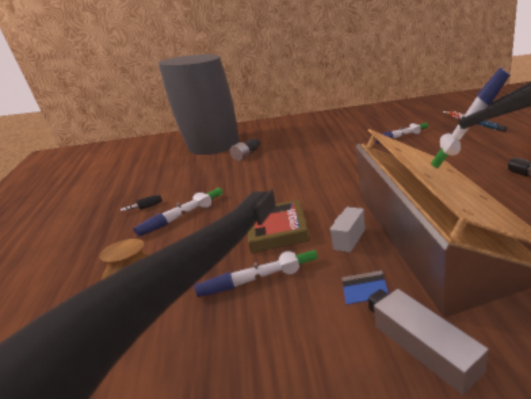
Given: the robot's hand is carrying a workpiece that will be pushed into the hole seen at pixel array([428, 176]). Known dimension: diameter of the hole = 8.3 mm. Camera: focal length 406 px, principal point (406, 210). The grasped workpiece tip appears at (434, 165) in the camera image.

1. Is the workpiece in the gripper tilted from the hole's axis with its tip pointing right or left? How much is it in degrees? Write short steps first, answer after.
Tip at (434, 165)
50 mm back along its center line: (475, 111)
If it were straight, that would be at (466, 104)
The difference has a component of 10.5 px right
At about 1.4 px/mm, that's 10.5 / 1.4 = 7.5 mm
Its tail end leans asin(7.5 / 50) = 9° that way, so its tip points left
=> left, 9°

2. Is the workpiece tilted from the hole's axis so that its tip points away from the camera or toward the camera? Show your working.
If it were straight, the workpiece would be seen about 82° from end-on
It's seen about 71° from end-on
Its tail end leans 82 - 71 = 11° toward the camera, so its tip points away from the camera
=> away
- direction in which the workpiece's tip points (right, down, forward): [-0.54, 0.71, 0.44]
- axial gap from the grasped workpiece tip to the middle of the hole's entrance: 5.4 mm
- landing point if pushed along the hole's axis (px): (431, 171)
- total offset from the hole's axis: 22.5 mm
